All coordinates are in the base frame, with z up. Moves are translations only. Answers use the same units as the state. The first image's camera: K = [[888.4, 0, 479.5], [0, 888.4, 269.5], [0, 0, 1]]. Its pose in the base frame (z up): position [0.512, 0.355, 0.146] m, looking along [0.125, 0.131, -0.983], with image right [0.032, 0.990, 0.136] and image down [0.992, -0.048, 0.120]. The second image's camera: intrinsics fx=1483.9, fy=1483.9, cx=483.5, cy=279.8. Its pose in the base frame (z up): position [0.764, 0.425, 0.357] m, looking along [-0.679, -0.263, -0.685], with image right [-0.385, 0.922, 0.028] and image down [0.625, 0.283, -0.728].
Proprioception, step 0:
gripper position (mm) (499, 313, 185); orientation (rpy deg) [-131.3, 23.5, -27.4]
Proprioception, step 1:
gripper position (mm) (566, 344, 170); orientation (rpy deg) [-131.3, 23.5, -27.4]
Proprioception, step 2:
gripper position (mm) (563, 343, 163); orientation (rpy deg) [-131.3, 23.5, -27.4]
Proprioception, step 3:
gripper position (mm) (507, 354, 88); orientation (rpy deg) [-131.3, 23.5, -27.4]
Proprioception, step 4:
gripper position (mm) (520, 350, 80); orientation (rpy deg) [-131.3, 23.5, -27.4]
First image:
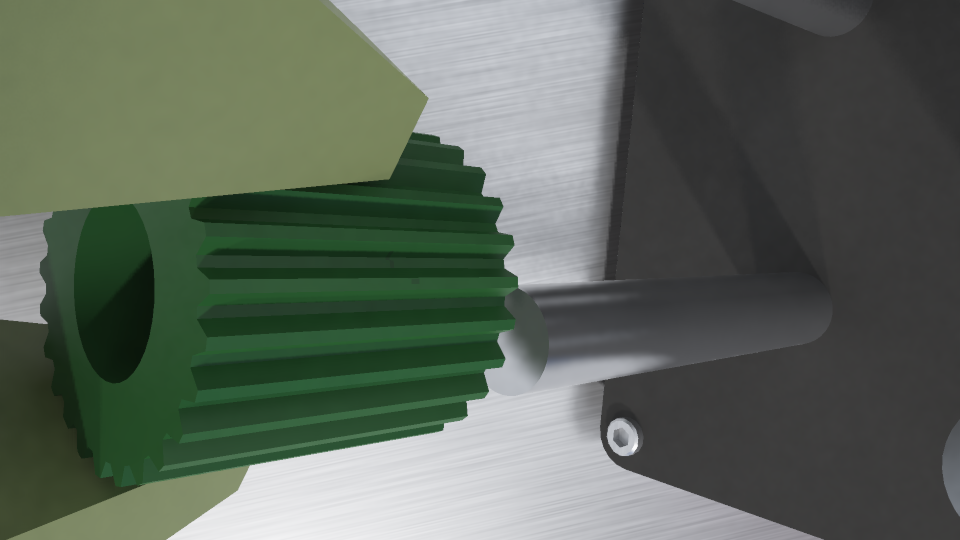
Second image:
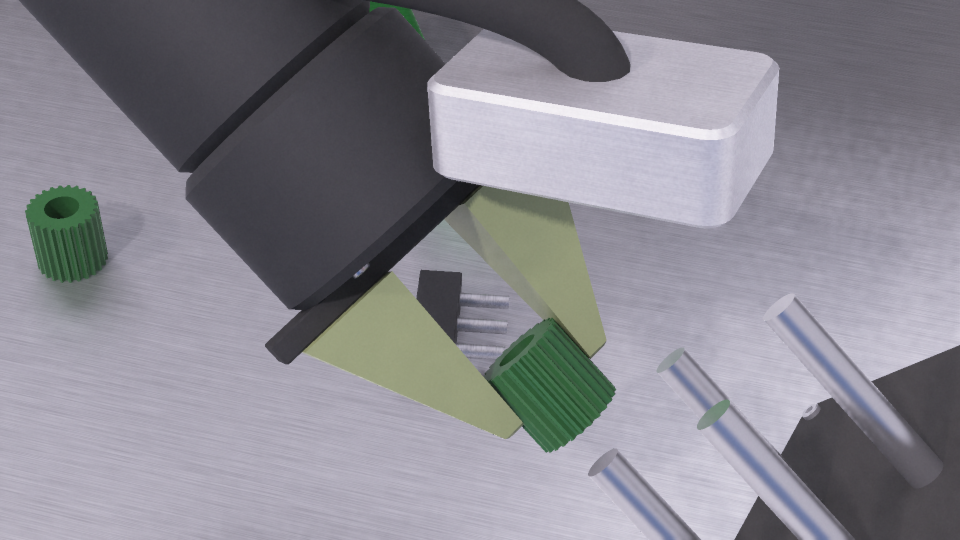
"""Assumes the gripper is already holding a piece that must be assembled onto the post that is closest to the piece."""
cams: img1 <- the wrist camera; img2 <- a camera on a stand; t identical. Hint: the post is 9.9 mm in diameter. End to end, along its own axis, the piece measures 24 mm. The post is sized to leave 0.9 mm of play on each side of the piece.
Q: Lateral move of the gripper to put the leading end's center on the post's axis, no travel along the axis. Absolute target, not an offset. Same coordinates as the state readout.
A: (525, 350, 81)
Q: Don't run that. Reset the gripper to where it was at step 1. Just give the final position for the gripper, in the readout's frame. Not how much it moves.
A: (566, 344, 170)
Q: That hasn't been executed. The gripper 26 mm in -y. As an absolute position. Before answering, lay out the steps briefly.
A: Now at (520, 350, 80)
Move by (0, -26, 0)
x: 520 + 0 = 520
y: 350 - 26 = 324
z: 80 + 0 = 80
Answer: (520, 324, 80)
